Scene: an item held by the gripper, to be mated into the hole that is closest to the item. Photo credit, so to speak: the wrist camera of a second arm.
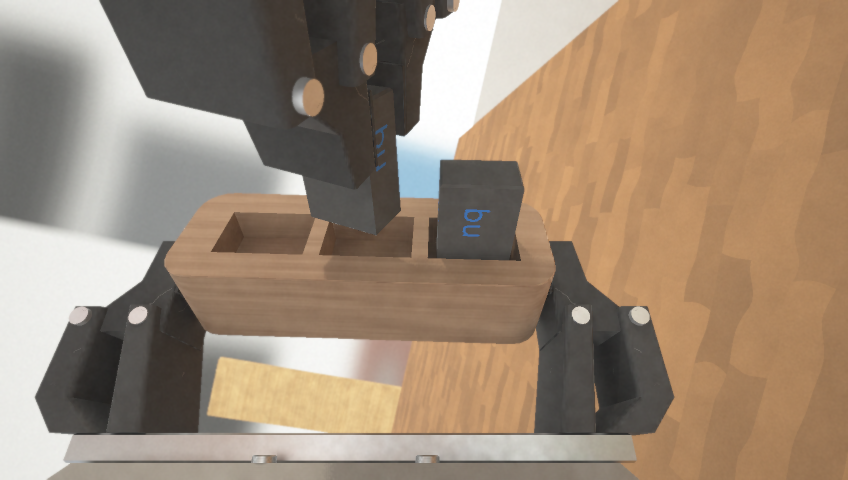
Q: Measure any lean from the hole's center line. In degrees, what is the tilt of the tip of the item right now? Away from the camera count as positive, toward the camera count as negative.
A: -7°
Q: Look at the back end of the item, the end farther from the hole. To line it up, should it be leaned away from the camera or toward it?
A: Toward it
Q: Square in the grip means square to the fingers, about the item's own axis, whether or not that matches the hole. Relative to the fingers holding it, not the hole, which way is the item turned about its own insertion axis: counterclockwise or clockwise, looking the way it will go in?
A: Clockwise
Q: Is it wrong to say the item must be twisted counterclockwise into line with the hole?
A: No
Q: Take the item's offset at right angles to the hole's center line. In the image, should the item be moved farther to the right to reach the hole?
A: Yes
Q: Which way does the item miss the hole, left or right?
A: left
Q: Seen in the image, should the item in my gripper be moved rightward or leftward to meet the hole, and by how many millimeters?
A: Rightward, 2.6 mm
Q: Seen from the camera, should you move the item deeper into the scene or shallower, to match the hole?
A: Deeper
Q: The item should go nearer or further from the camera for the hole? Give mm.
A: Further, 2.6 mm.
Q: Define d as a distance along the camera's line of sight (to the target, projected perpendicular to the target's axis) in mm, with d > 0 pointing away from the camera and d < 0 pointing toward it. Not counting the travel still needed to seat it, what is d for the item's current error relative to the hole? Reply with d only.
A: -2.6
